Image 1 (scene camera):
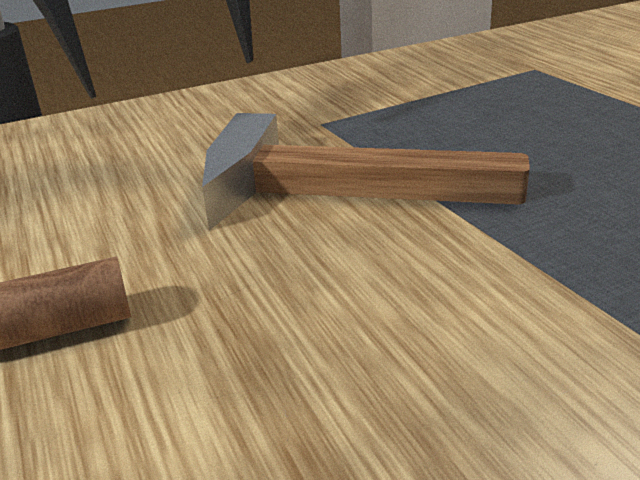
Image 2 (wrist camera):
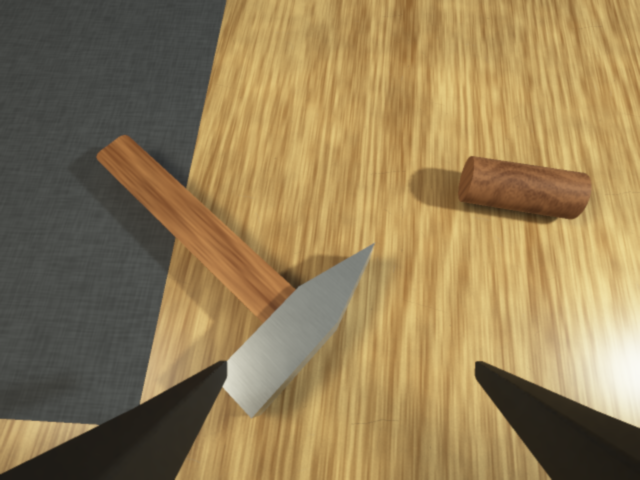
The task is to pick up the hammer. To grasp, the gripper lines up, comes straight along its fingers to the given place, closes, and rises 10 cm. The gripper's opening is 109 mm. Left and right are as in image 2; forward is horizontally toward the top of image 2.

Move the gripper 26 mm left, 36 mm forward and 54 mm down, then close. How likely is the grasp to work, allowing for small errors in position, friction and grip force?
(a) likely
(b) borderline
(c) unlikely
b
